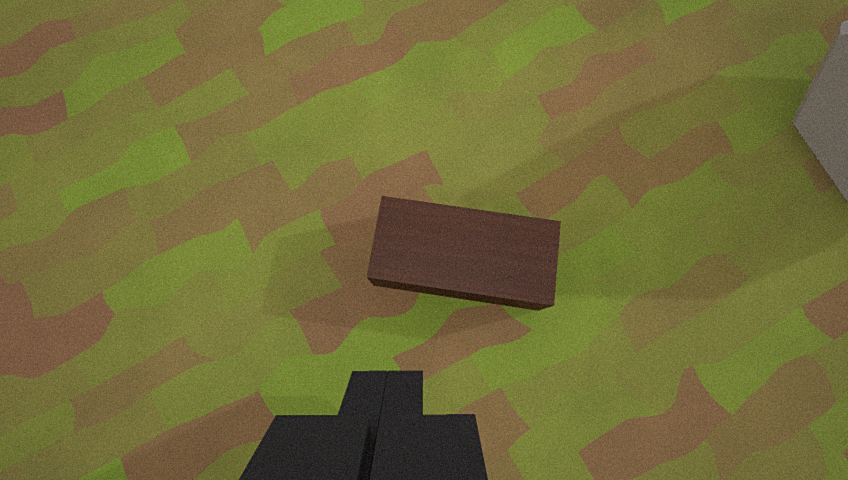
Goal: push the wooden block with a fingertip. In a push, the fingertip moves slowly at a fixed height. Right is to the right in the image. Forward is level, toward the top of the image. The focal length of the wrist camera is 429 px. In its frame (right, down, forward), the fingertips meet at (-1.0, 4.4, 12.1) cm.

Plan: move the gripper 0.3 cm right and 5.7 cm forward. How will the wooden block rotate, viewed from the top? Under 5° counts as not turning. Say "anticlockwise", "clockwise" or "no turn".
clockwise
